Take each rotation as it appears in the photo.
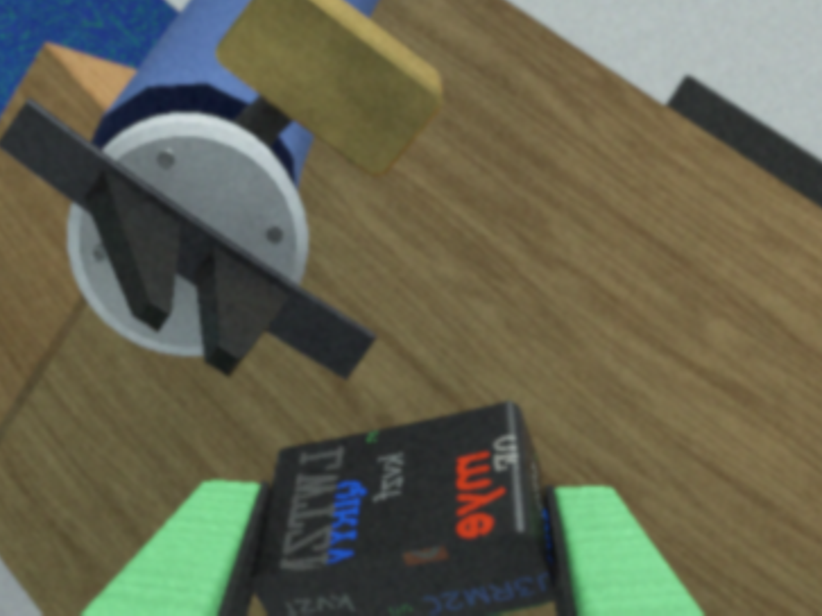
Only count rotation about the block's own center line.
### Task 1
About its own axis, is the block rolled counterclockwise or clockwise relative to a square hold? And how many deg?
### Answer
counterclockwise, 17°
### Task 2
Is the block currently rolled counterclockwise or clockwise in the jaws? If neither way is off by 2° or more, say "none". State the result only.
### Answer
counterclockwise
